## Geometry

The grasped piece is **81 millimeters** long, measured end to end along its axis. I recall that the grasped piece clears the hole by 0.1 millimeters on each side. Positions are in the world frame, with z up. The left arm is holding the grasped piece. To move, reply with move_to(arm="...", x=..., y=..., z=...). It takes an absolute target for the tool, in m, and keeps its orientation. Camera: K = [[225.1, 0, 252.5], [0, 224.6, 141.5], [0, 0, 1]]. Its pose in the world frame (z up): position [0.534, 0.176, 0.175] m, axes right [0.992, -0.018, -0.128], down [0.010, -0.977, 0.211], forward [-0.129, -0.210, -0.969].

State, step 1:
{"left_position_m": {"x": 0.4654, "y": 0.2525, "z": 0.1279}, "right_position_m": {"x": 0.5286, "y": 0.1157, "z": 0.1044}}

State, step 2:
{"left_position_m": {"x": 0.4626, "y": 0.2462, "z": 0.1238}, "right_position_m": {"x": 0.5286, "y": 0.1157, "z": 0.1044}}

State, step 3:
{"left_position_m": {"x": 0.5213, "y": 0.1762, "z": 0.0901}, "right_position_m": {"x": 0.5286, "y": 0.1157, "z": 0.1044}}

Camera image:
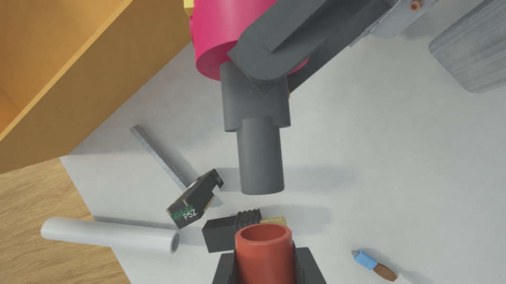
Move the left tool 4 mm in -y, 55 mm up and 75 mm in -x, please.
move_to(arm="left", x=0.4463, y=0.1722, z=0.1451)
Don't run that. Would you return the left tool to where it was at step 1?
move_to(arm="left", x=0.4654, y=0.2525, z=0.1279)
